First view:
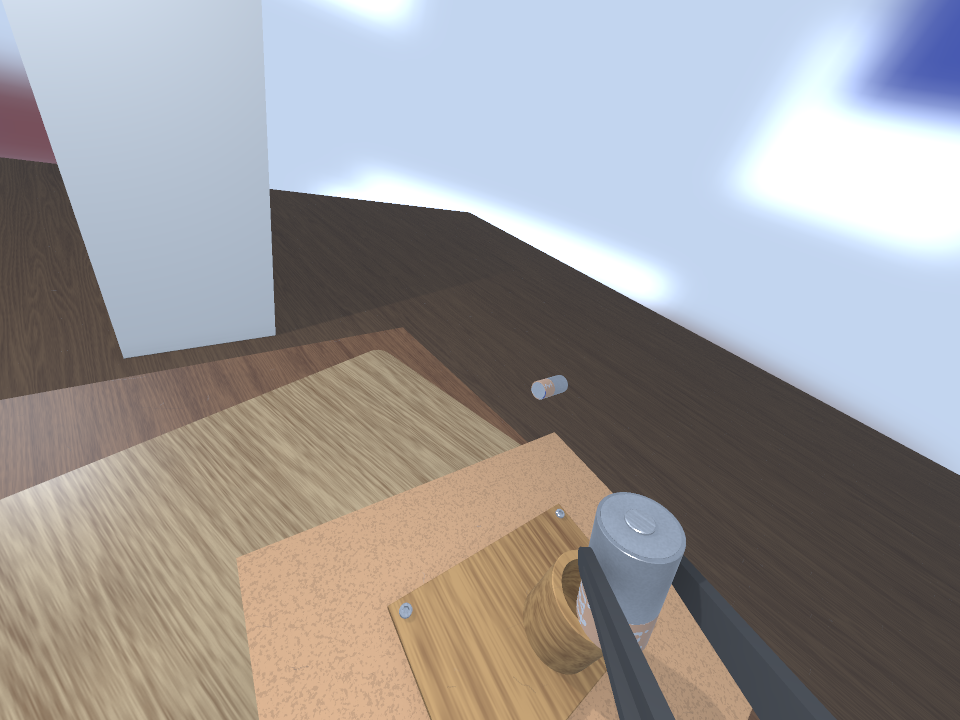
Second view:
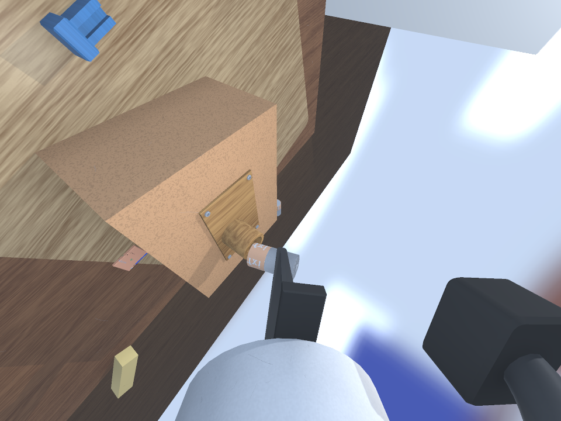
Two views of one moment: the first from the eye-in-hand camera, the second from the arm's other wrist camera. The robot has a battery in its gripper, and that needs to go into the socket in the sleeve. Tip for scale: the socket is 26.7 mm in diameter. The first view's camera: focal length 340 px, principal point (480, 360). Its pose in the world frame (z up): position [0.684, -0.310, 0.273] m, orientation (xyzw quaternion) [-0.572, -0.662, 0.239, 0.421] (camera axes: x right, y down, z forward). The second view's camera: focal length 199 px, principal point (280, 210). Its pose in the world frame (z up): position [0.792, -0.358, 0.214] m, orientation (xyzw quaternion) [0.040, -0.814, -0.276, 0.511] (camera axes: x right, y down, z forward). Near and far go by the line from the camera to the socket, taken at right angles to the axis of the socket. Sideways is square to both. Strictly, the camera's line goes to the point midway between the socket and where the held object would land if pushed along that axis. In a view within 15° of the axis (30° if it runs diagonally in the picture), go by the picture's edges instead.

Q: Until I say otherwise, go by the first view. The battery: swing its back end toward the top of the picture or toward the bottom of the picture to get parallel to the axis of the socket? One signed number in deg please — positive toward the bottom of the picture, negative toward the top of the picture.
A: 16

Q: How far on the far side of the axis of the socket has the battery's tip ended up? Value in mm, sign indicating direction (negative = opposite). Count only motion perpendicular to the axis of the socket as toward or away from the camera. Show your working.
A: The first view: tip at (611, 616), socket at (592, 592)
The second view: tip at (252, 254), socket at (254, 246)
Let g be the gap along the axis, d the offset away from the first view's camera, and s the offset downward in the first view
s ≈ 9.4 mm
In the first view it looks 0.5 mm out along the axis: 0.62 g + 0.78 d - 0.03 s = 0.5
In the second view it looks 3.1 mm out along the axis: 0.94 g + 0.32 d - 0.11 s = 3.1
Solving: g = 5.6 mm, d = -3.4 mm
So: -3.4

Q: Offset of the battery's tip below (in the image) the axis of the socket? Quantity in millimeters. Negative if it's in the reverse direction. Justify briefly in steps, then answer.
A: Tip at (611, 616), socket at (592, 592)
Gap along the axis ≈ 5.5 mm
Pushed straight in, it lands at (604, 621)
Its miss has a component of 30.1 px toward the bottom of the picture
Scale that way ≈ 3.21 px/mm
Offset = 30.1 / 3.21 = 9.4 mm
So: 9.4

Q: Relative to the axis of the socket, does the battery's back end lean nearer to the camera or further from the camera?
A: nearer
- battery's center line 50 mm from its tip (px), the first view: (639, 523)
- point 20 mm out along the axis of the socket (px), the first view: (616, 569)
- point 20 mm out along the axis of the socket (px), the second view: (268, 256)
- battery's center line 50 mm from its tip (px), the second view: (296, 267)
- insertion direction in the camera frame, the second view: [-0.81, -0.49, 0.33]
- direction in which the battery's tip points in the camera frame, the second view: [-0.93, -0.21, 0.29]
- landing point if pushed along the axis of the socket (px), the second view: (248, 251)
